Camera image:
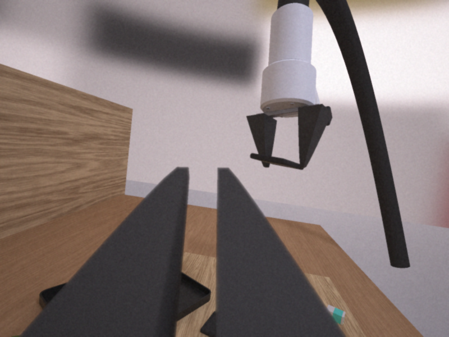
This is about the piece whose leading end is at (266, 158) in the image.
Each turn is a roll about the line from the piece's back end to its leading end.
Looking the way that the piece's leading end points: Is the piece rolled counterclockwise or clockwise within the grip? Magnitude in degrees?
counterclockwise, 10 deg

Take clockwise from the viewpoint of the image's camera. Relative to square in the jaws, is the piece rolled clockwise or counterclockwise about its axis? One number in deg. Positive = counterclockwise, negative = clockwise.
-10

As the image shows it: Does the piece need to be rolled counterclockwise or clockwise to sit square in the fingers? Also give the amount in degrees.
counterclockwise, 10 deg

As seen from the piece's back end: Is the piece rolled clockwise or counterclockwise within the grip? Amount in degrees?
counterclockwise, 10 deg
